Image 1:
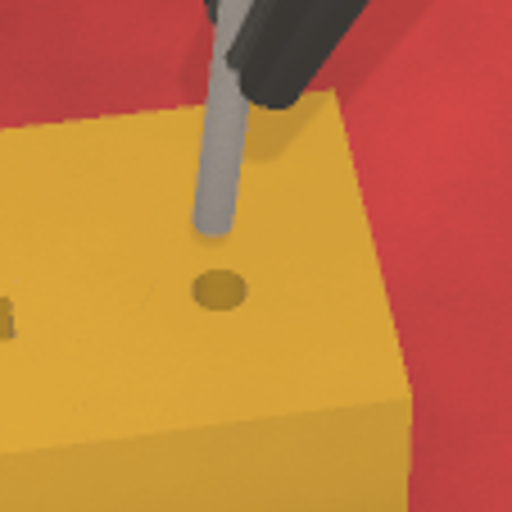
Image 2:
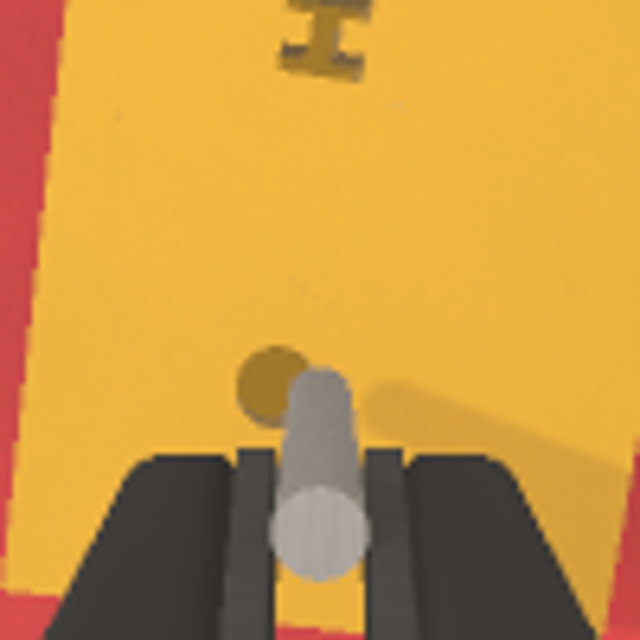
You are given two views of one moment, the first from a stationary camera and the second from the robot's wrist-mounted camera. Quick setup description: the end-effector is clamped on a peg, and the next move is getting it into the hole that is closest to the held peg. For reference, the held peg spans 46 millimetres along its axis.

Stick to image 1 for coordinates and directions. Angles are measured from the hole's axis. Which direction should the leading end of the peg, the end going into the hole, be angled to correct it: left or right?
right

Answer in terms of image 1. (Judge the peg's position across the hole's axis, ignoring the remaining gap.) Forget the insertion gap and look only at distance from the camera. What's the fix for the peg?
Move it toward the camera.

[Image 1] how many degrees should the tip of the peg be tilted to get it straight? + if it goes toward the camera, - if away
+3°
